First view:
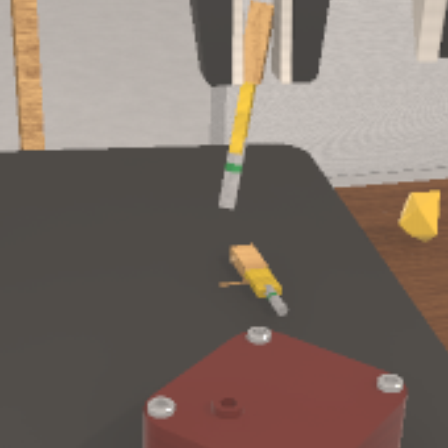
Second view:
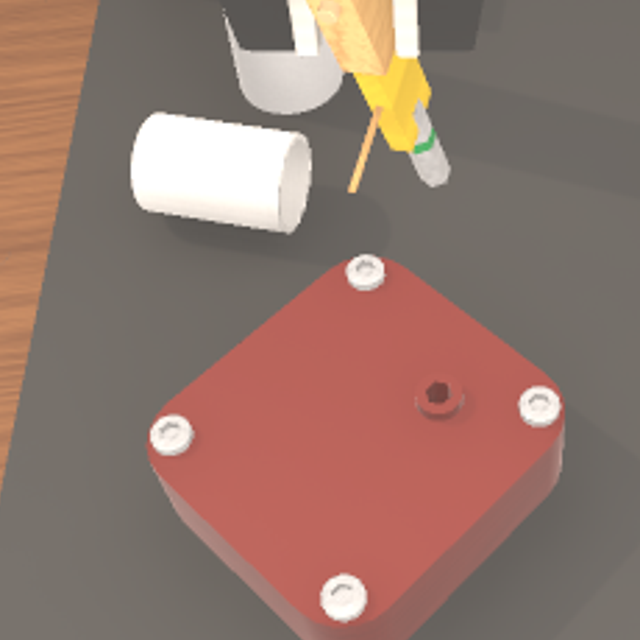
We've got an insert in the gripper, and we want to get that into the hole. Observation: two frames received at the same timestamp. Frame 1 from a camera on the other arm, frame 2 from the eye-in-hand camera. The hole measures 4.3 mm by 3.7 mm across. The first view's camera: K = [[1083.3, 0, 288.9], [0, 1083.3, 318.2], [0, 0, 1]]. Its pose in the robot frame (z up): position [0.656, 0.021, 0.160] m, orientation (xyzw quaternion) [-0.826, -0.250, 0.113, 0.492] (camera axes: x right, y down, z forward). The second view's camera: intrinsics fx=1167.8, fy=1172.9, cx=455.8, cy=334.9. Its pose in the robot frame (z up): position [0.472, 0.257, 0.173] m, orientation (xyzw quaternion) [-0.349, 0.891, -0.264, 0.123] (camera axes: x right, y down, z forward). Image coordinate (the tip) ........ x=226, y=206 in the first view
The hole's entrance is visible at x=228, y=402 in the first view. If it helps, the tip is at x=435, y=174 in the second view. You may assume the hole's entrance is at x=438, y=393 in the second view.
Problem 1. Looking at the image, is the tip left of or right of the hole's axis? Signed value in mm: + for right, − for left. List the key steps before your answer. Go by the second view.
Tip at x=435, y=174, hole at x=438, y=393
Gap along the axis ≈ 49.5 mm
Pushed straight in, it lands at x=452, y=390
Its miss has a component of 13.5 px right
Scale that way ≈ 6.5 px/mm
Offset = 13.5 / 6.5 = 2.1 mm
Answer: +2.1

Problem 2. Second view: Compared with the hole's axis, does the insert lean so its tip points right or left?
Right

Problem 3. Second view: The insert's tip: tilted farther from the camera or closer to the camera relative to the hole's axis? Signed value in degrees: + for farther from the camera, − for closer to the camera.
+10
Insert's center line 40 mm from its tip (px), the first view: x=262, y=11
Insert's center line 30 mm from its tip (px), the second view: x=363, y=17
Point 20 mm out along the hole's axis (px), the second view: x=431, y=318
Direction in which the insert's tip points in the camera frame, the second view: [0.21, 0.37, 0.90]
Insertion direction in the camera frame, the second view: [0.04, 0.56, 0.83]
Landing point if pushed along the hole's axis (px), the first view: x=219, y=404

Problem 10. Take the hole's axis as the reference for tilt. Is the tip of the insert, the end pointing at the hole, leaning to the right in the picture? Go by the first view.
No

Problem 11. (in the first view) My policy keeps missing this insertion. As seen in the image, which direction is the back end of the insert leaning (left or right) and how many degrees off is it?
Right, 8 degrees
